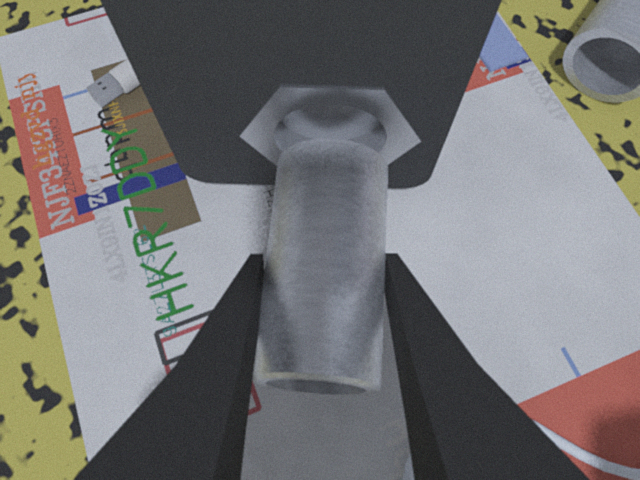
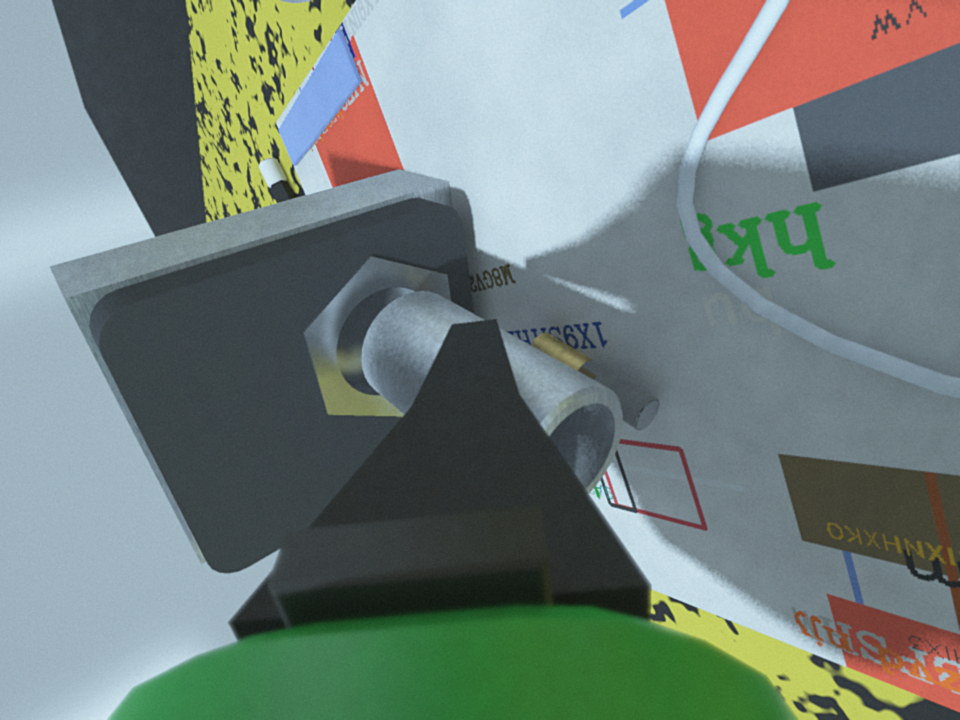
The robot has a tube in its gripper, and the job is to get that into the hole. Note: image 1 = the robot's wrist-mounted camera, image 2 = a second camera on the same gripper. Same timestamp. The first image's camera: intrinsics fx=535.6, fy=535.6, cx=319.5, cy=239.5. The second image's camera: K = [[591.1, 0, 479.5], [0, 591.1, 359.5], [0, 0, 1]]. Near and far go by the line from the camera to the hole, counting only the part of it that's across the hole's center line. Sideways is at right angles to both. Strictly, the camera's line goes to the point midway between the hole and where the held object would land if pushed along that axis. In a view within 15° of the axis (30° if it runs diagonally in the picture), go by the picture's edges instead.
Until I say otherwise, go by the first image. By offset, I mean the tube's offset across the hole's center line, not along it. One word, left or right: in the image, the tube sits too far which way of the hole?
right
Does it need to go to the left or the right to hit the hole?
left
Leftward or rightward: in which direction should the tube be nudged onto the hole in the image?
Leftward
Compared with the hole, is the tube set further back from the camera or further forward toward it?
Further back
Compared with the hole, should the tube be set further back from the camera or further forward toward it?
Further forward
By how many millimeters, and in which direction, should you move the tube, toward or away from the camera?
3 mm toward the camera
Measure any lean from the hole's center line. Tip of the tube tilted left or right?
Right
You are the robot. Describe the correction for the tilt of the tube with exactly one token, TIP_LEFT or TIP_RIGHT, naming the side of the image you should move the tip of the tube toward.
TIP_LEFT
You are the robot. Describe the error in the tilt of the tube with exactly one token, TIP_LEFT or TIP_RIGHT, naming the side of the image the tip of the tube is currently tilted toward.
TIP_RIGHT
